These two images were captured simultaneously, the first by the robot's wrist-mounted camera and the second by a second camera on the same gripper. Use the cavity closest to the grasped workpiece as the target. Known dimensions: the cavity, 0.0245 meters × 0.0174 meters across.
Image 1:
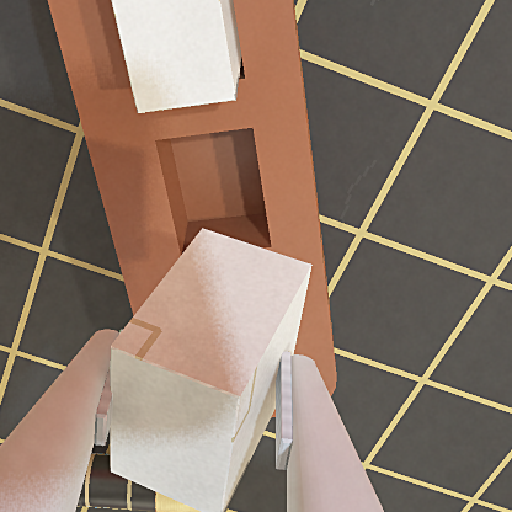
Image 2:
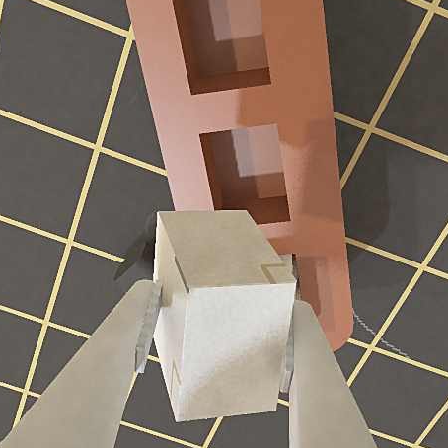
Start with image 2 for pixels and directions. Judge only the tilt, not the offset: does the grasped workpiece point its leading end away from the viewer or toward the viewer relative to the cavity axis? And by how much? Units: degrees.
7 degrees away

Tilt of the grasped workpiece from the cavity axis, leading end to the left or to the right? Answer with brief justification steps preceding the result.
Leading end at (197, 268)
20 mm back along its center line: (226, 332)
If it were straight, that would be at (180, 342)
The difference has a component of 42.7 px to the right
At about 6.63 px/mm, that's 42.7 / 6.63 = 6.4 mm
Its rear end leans asin(6.4 / 20) = 19° that way, so its leading end points to the left
=> left

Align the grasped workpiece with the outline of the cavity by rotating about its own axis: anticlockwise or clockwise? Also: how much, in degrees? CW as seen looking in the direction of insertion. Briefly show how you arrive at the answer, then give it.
Across its leading end, its midline runs from (153, 270) to (238, 266)
Matched to the cavity, that would run from (154, 280) to (238, 256)
So it's rolled about 16° clockwise
=> 16 degrees anticlockwise

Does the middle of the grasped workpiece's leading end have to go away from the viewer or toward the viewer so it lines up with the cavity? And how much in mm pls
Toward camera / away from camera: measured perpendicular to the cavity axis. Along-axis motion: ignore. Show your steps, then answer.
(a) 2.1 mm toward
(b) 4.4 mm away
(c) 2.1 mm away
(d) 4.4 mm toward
Image 2: leading end at (197, 268), cavity at (246, 178)
Image 1: leading end at (247, 308), cavity at (215, 195)
Let g be the gap along the axis, d the offset away from image 2's camera, and s the offset to the right in image 2
s ≈ -6.7 mm
In image 2 it looks 17.0 mm out along the axis: 0.44 g + 0.9 d + 0.05 s = 17.0
In image 1 it looks 15.2 mm out along the axis: 0.48 g - 0.88 d - 0.02 s = 15.2
Solving: g = 35.2 mm, d = 2.1 mm
=> a
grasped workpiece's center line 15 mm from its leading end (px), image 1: (204, 379)
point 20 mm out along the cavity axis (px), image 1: (206, 254)
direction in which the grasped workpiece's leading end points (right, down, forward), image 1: [0.40, -0.52, 0.75]
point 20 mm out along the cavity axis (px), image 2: (240, 222)
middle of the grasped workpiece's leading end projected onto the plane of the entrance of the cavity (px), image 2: (216, 181)
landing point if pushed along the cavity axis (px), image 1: (253, 191)

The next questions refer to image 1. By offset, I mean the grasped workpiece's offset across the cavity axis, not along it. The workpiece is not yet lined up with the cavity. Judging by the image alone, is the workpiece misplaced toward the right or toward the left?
Toward the right

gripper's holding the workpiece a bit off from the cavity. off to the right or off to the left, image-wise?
to the right
